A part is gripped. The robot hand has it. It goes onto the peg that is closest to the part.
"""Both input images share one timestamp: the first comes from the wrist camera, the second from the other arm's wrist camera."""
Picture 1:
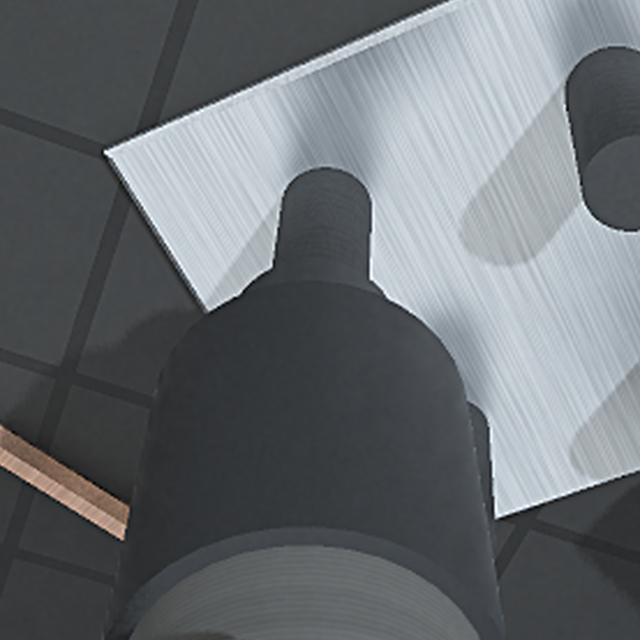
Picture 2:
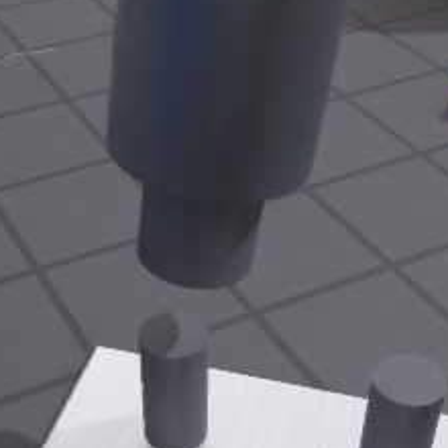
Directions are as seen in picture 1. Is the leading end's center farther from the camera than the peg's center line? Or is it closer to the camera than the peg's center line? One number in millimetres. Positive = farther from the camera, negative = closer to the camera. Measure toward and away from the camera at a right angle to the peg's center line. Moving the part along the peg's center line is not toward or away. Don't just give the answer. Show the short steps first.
Picture 1: leading end at (313, 337), peg at (317, 308)
Picture 2: leading end at (194, 256), peg at (173, 334)
Let g be the gap along the axis, d the offset away from picture 1's camera, and s the offset to the right in picture 1
s ≈ -0.1 mm
In picture 1 it looks 2.7 mm out along the axis: 0.54 g + 0.84 d = 2.7
In picture 2 it looks 10.5 mm out along the axis: 0.75 g - 0.44 d - 0.5 s = 10.5
Solving: g = 11.5 mm, d = -4.2 mm
Answer: -4.2
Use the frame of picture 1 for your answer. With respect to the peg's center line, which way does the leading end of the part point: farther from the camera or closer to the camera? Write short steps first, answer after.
Leading end at (313, 337)
30 mm back along its center line: (309, 519)
If it were straight, that would be at (291, 560)
The difference has a component of 39.7 px closer to the camera
At about 10.05 px/mm, that's 39.7 / 10.05 = 4.0 mm
Its tail end leans asin(4.0 / 30) = 8° that way, so its leading end points farther from the camera
Answer: Farther
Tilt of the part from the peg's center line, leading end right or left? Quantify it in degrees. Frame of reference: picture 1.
Left, 2 degrees
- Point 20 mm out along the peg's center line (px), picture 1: (305, 431)
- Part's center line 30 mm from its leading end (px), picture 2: (225, 41)
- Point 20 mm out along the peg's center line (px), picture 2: (171, 217)
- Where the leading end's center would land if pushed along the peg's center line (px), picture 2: (194, 320)
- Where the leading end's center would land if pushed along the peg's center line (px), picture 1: (319, 272)
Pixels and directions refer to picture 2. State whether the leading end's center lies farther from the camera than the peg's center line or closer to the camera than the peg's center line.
Farther
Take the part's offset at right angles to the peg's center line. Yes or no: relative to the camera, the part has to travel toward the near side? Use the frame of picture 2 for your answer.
Yes
